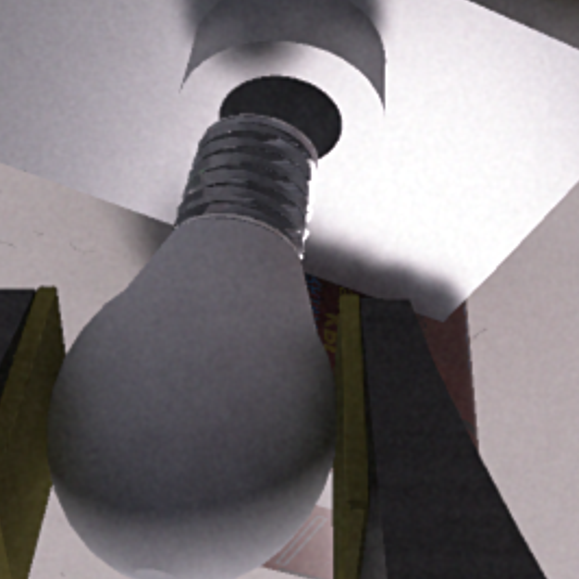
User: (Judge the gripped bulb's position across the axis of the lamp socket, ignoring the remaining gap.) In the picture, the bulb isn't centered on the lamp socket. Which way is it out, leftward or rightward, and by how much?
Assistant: Leftward, 1.9 mm
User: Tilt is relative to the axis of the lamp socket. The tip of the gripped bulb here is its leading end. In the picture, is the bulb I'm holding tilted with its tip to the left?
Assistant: No
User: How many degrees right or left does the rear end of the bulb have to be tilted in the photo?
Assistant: 4° right.
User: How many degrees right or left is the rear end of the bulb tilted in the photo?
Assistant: 4° left.
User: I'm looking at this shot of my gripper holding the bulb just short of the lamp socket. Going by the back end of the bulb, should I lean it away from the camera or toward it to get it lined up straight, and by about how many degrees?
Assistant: Toward the camera, 6°
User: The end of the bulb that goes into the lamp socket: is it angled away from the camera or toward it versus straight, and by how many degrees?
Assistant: Toward the camera, 6°
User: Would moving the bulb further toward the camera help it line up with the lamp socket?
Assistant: No
